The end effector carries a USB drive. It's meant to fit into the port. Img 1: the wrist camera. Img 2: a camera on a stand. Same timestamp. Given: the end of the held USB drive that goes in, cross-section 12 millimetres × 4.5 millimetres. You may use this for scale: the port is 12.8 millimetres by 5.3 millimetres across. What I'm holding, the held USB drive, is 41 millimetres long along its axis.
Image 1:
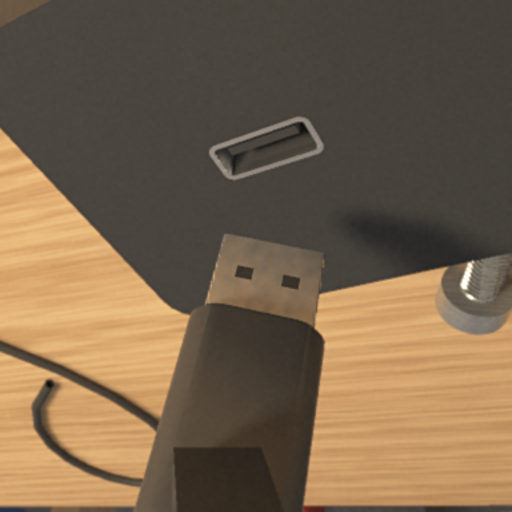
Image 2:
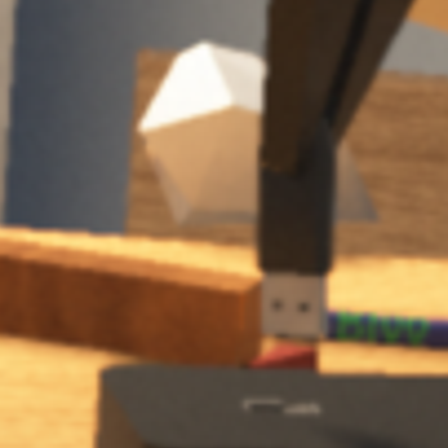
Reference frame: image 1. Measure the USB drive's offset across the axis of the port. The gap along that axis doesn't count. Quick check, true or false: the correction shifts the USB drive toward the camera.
True

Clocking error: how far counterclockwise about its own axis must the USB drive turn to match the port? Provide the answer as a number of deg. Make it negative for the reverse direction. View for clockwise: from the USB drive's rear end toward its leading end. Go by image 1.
+33

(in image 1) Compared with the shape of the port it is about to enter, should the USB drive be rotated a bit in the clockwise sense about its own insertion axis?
No

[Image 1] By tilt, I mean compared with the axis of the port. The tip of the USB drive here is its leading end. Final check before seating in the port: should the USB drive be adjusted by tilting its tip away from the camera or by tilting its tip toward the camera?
It should be adjusted by tilting its tip 4° toward the camera.

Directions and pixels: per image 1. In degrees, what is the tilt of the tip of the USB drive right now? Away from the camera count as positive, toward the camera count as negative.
+4°

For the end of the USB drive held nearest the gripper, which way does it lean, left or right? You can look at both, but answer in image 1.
left

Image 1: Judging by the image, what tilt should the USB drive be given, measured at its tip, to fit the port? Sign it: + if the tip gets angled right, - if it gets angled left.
-5°
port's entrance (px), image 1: (265, 149)
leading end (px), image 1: (272, 254)
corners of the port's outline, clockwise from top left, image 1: (212, 150), (302, 119), (319, 148), (231, 176)
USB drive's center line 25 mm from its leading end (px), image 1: (234, 435)
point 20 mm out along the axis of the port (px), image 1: (252, 270)
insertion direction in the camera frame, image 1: [0.17, -0.77, 0.61]
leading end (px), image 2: (294, 334)
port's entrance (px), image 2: (281, 407)
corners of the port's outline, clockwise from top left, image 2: (245, 403), (310, 404), (317, 411), (251, 410)
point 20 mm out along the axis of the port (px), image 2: (289, 307)
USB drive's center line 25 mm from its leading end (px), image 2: (296, 204)
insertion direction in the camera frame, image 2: [-0.12, 0.96, 0.26]
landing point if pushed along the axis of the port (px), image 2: (287, 411)
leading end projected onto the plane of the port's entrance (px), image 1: (279, 164)
